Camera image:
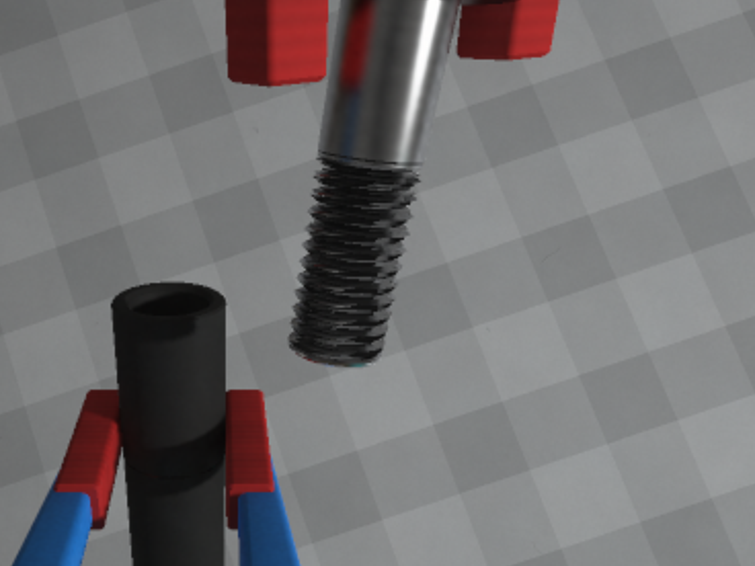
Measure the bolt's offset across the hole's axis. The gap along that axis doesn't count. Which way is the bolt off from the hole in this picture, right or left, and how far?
Right, 23.1 mm
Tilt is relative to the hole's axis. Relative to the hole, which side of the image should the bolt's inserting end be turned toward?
Right
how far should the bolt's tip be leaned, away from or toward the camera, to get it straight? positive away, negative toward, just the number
+3°
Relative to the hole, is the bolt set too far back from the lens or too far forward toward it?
Too far forward toward the lens, 25.3 mm.
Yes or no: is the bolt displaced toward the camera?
Yes
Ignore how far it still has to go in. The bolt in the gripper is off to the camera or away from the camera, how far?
To the camera, 25.3 mm.
